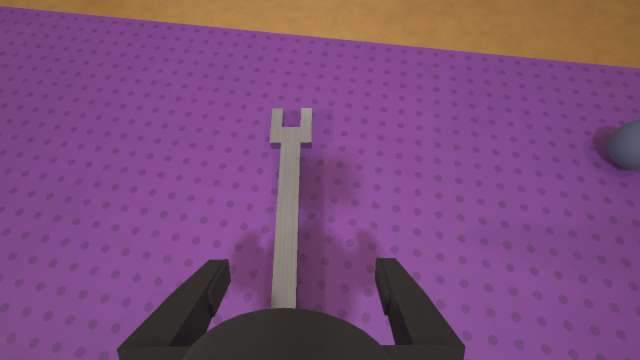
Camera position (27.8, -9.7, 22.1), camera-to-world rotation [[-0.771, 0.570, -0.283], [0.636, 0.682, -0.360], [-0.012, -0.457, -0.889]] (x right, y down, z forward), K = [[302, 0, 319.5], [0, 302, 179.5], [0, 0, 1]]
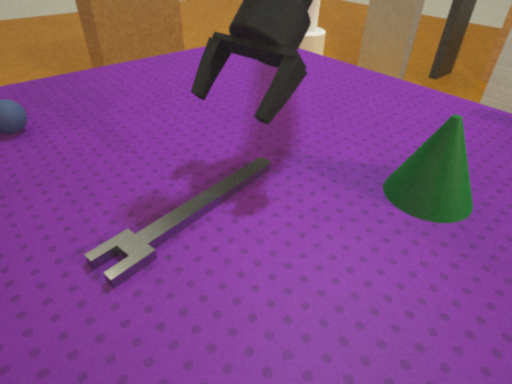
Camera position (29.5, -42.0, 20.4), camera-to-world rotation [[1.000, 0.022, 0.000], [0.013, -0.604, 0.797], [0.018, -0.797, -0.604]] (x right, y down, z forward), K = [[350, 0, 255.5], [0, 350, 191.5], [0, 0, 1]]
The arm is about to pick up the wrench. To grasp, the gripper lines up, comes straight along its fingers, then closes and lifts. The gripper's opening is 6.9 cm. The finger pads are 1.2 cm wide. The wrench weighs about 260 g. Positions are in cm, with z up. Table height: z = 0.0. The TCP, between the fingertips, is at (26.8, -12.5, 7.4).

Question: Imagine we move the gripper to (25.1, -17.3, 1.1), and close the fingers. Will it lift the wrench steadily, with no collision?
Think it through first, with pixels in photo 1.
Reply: Open fingertips: (238, 219) and (332, 218)
Their height above the table: 1.1 cm
Way in: clear.
The fingers overlap it by 0.3 cm from their tips.
Width at the pads: 1.5 cm
Once gripped, the pads press on it head-on.
Weight: about 260 g
Center of mass: (288, 200)
The pads can hold that.
Answer: Yes.
